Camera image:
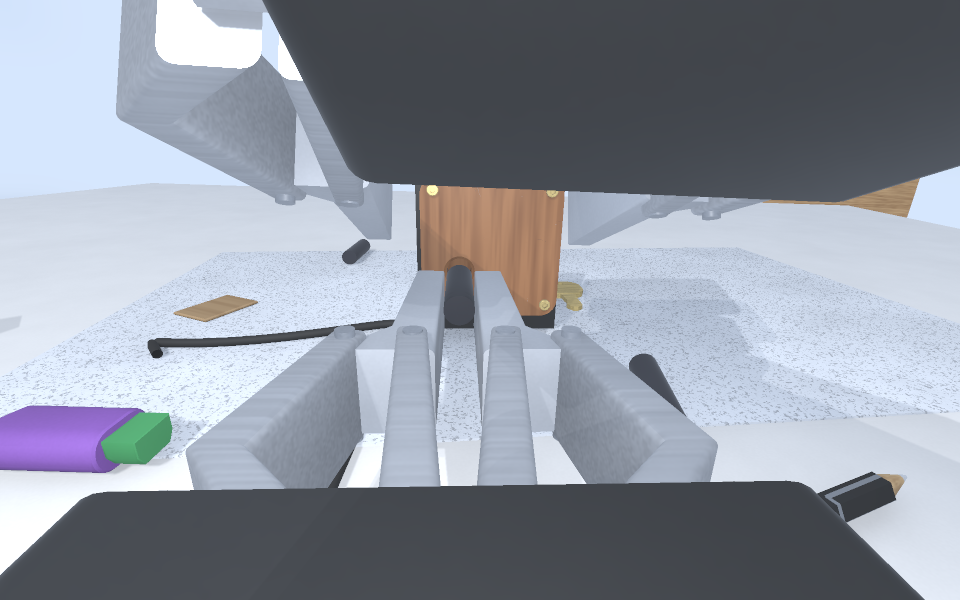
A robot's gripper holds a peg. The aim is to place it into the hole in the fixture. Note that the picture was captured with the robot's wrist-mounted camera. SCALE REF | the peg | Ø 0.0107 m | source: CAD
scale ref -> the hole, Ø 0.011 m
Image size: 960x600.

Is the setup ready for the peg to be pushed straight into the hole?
Yes. It's lined up and straight, so slide it straight in.
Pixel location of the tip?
x=459, y=277
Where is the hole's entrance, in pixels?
x=459, y=271
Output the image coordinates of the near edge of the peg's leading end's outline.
x=459, y=264
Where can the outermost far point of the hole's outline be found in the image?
x=459, y=283
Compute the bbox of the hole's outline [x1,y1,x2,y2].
[447, 259, 471, 283]
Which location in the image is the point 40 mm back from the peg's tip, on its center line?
x=459, y=310
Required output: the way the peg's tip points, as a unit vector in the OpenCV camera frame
[-0.04, -0.33, 0.94]
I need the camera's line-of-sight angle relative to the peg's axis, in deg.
17 deg
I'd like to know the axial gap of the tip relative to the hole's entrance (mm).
9 mm
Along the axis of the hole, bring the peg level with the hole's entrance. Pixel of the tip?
x=459, y=271
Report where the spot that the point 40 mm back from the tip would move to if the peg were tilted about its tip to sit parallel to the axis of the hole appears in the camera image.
x=459, y=310
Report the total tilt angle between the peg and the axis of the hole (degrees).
0 deg
